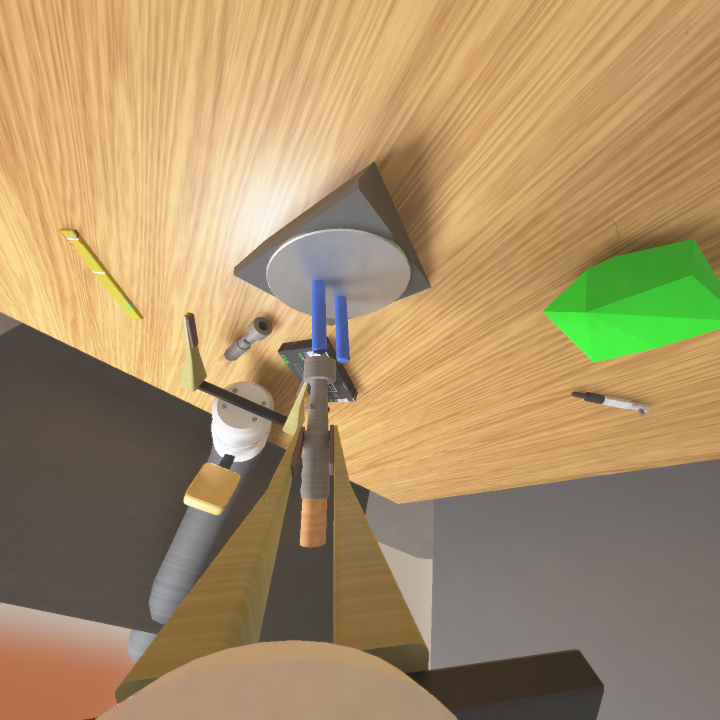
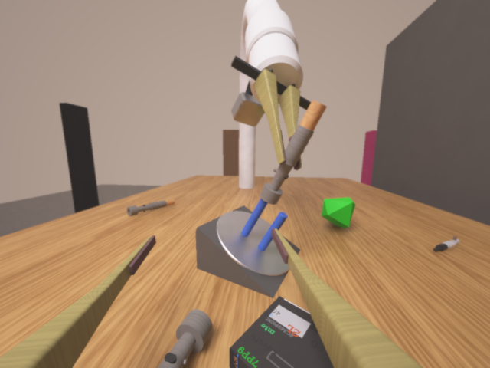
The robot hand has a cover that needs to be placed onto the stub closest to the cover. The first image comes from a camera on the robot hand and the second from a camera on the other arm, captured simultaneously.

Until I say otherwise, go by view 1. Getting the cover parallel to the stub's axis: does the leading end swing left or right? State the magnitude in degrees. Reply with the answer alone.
3 degrees left

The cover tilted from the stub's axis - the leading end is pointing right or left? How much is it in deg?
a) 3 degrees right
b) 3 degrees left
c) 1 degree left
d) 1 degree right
a

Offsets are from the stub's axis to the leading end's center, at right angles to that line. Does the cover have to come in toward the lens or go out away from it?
in

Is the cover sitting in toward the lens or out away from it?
out
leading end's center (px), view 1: (320, 360)
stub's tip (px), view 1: (319, 351)
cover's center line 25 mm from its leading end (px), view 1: (318, 400)
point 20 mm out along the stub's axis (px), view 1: (320, 383)
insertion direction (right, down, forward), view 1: [-0.06, -0.94, 0.32]
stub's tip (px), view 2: (264, 200)
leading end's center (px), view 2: (268, 198)
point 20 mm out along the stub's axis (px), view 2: (274, 184)
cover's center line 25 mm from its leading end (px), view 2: (279, 178)
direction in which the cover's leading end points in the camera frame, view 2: [-0.38, 0.83, 0.41]
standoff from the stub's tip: 4.6 mm
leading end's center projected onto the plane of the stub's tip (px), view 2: (266, 202)
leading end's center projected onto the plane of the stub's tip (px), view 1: (320, 353)
